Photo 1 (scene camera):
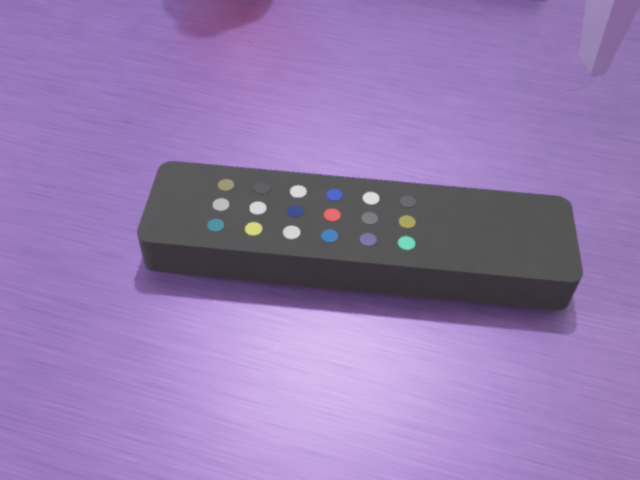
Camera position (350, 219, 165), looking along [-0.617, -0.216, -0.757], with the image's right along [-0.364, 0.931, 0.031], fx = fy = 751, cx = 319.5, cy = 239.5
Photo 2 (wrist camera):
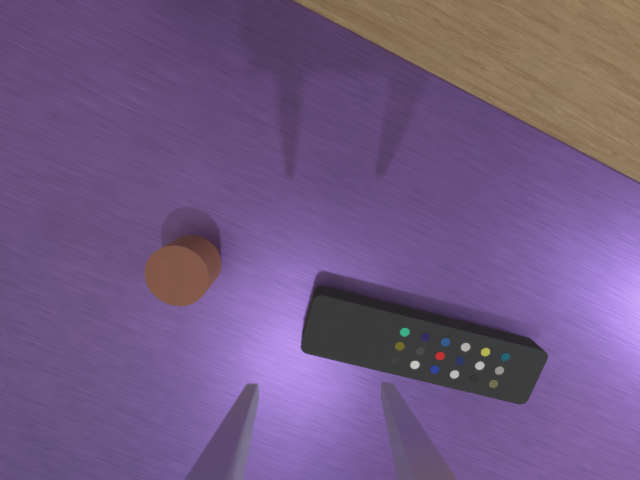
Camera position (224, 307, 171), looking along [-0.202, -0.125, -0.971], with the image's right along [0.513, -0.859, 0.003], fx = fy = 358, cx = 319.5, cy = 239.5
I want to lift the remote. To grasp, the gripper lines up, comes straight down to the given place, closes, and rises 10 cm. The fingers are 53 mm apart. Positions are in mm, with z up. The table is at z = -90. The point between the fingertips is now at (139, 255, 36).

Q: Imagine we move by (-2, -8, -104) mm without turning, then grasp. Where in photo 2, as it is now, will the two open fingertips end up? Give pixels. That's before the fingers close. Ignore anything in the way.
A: (290, 304) and (364, 303)

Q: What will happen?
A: The fingers miss it, and close on air.
